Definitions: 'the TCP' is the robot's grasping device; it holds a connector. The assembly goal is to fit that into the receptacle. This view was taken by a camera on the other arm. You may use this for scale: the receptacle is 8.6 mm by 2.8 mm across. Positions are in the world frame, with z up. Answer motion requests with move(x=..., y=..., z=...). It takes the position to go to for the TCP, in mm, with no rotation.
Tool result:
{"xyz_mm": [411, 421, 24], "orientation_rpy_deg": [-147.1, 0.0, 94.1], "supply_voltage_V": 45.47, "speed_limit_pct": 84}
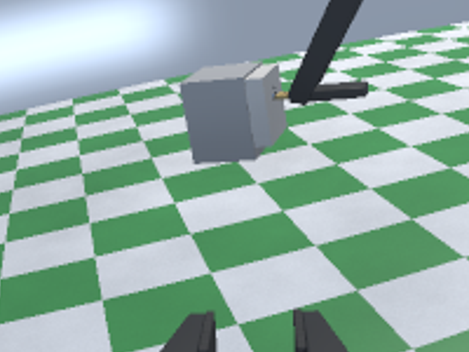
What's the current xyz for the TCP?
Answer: [411, 421, 24]
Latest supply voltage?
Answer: 45.47 V
